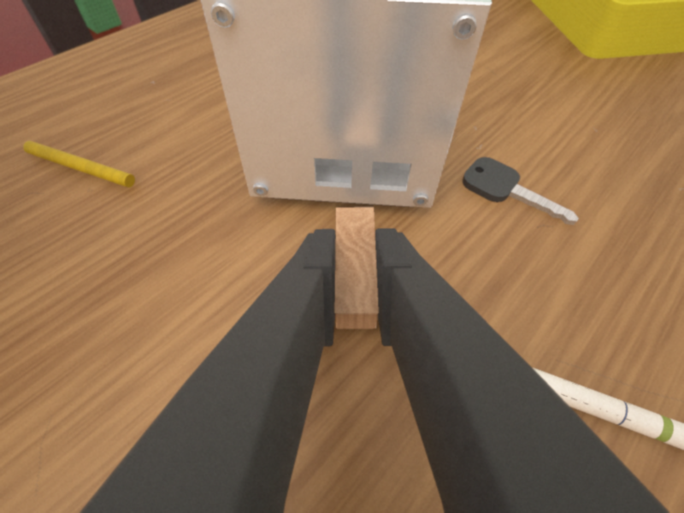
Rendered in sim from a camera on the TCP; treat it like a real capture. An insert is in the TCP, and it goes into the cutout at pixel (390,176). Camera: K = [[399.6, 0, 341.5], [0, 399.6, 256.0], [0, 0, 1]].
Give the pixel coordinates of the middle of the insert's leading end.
(354, 217)
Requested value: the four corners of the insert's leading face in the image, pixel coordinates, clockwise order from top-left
(336, 207), (373, 206), (371, 227), (337, 228)
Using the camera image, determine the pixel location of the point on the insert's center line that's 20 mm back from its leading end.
(355, 265)
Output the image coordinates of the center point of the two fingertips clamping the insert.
(355, 262)
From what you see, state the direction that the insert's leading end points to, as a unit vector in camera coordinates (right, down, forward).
[0.00, -0.86, 0.50]
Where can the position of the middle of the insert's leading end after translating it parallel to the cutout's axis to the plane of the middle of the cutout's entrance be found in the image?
(357, 186)
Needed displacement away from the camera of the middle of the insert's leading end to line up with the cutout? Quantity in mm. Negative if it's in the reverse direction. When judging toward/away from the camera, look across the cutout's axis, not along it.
-5.4
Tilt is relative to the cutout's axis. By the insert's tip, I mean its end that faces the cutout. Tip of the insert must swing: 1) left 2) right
2
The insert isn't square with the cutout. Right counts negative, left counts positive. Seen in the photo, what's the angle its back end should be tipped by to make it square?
4°
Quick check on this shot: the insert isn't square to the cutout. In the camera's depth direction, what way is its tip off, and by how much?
Toward the camera, 5°
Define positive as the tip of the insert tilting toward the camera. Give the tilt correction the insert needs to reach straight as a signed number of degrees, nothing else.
-5
